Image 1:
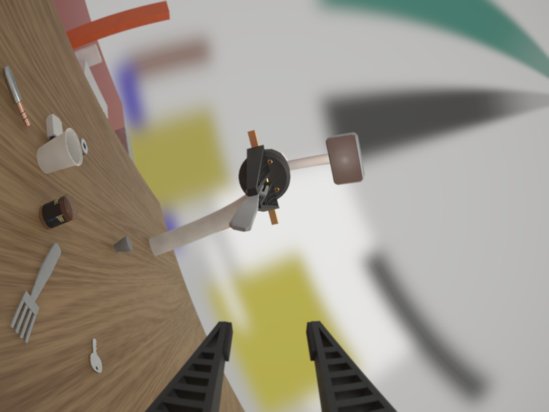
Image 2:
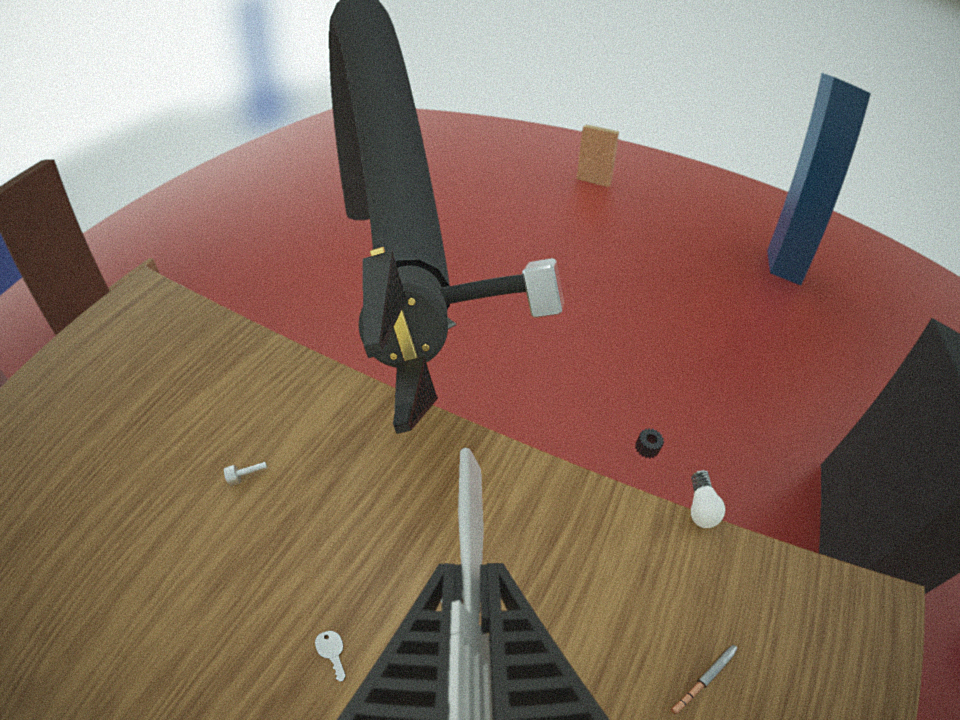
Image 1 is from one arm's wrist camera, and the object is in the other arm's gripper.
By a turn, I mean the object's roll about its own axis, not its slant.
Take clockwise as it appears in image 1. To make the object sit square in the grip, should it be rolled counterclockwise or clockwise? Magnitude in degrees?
25° counterclockwise
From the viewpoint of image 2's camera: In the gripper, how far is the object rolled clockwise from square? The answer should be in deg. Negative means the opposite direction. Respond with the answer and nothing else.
-25
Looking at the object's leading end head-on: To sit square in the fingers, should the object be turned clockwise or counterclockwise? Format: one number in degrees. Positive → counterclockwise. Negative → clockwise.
25
